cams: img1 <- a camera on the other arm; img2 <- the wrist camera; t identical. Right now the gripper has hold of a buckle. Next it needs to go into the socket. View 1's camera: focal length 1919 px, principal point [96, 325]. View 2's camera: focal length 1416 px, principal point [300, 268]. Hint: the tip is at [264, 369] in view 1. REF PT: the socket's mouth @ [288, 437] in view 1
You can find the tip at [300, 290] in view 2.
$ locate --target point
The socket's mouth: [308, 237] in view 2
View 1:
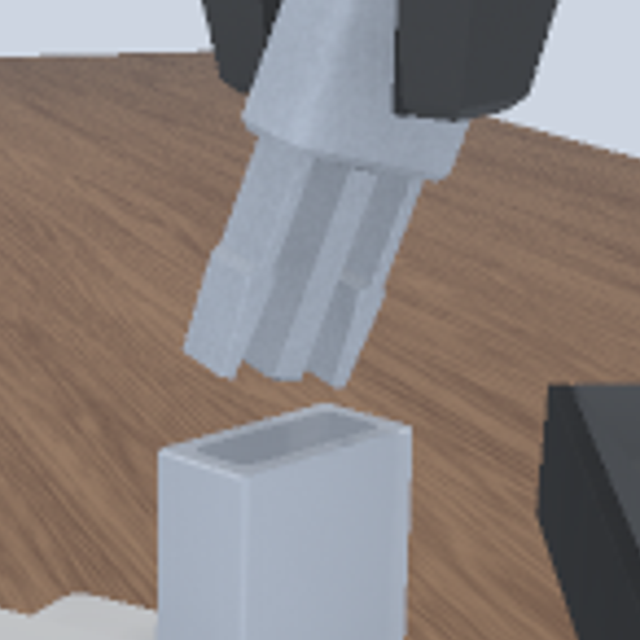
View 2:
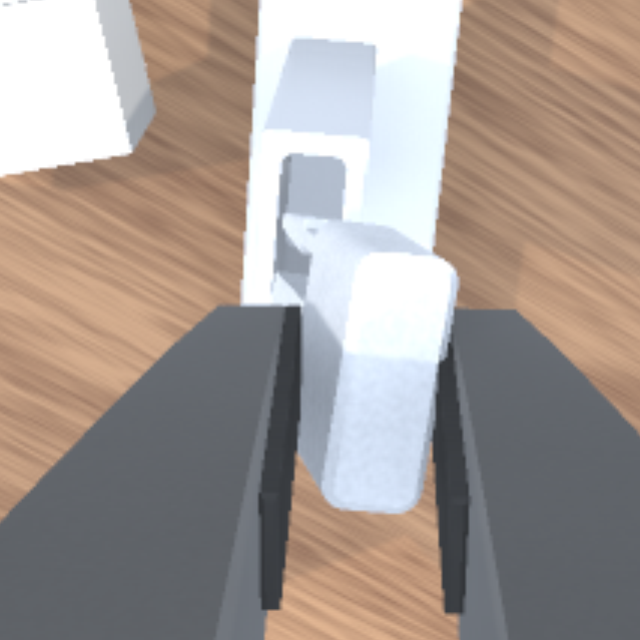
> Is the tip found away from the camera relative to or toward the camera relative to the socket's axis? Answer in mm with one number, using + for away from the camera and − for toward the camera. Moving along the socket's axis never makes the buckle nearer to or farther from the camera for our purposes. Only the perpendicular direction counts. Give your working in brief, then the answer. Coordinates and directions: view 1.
View 1: tip at [264, 369], socket at [288, 437]
View 2: tip at [300, 290], socket at [308, 237]
Let g be the gap along the axis, d the offset away from view 1's camera, and s the offset to the right in view 1
s ≈ -2.7 mm
In view 1 it looks 7.3 mm out along the axis: 0.96 g + 0.29 d = 7.3
In view 2 it looks 6.6 mm out along the axis: 0.36 g - 0.63 d - 0.68 s = 6.6
Solving: g = 8.4 mm, d = -2.7 mm
Answer: -2.7

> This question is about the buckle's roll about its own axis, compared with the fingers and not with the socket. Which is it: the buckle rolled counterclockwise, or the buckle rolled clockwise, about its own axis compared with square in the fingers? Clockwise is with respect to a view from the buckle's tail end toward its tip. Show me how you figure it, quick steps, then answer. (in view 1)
Across its tip, its midline runs from [244, 355] to [285, 382]
Square in the fingers, that would run from [241, 355] to [288, 383]
So it's rolled about 8° clockwise
Answer: Clockwise

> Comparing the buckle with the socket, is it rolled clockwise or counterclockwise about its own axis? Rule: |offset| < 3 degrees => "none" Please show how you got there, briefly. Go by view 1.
Across its tip, its midline runs from [244, 355] to [285, 382]
Matched to the socket, that would run from [242, 355] to [287, 383]
So it's rolled about 5° clockwise
Answer: Clockwise

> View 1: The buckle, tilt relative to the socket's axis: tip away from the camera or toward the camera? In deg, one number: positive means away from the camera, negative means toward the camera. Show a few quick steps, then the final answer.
If it were straight, the buckle would be seen about 75° from end-on
It's seen about 75° from end-on
Its tail end leans 75 - 75 = 0°
Answer: 0

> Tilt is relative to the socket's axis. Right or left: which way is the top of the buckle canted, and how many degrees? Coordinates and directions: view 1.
Right, 18 degrees

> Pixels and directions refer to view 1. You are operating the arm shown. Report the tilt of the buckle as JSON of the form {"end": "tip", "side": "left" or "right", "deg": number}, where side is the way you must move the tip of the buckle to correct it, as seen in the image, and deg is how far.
{"end": "tip", "side": "right", "deg": 18}
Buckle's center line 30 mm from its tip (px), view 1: [361, 108]
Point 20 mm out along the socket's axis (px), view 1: [292, 260]
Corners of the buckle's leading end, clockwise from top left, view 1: [180, 349], [305, 361], [345, 388], [221, 377]
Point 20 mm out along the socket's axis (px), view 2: [297, 298]
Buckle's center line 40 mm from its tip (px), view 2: [376, 371]
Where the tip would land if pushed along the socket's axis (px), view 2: [304, 265]
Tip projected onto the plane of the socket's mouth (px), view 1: [263, 443]

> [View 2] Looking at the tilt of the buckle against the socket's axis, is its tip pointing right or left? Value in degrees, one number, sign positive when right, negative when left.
-13

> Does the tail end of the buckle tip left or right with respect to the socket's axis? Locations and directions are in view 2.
Right
